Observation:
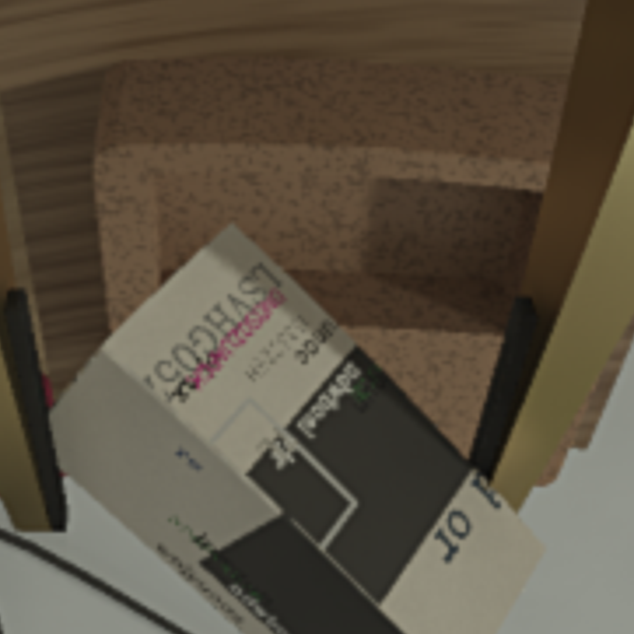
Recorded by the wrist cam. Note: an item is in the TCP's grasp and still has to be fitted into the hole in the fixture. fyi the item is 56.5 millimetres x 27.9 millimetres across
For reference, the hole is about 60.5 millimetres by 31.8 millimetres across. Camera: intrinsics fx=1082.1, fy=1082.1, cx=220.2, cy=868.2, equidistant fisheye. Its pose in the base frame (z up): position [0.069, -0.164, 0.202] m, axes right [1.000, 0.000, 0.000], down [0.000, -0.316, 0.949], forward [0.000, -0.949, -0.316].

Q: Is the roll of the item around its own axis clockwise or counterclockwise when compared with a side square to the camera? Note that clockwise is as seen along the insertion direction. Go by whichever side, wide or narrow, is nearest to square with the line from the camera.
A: Clockwise
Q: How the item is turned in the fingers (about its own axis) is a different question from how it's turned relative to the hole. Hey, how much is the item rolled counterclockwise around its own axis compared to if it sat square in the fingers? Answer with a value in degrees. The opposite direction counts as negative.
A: -32
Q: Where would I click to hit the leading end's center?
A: [339, 423]
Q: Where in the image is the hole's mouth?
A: [348, 255]
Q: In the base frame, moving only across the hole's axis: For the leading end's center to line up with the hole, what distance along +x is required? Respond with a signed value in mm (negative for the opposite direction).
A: 4
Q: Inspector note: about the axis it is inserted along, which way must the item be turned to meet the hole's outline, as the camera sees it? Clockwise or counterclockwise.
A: counterclockwise
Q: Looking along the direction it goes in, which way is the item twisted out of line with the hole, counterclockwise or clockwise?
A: It's twisted 32° clockwise out of line.
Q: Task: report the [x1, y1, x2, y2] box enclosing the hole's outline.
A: [147, 173, 557, 337]
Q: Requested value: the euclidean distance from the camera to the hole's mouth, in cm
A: 17.8 cm
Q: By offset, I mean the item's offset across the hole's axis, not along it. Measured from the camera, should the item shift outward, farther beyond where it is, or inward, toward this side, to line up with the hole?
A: Outward
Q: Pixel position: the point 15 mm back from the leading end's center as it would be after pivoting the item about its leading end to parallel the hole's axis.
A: [346, 512]
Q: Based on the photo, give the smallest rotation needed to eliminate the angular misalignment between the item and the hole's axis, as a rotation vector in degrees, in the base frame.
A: [0, 33, 0]
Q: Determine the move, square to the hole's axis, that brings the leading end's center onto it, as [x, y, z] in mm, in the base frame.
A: [4.2, -3.4, 0.0]
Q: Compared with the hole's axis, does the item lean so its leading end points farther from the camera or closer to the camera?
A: Farther
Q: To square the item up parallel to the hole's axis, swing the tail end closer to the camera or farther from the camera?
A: Farther
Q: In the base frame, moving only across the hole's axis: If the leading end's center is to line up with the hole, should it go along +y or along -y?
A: -y
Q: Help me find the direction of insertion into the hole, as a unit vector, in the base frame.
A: [0.00, 0.00, -1.00]
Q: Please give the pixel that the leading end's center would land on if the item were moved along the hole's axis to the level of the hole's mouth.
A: [322, 237]
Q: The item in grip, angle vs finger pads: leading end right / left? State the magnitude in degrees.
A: 33 degrees right
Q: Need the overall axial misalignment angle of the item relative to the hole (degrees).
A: 33
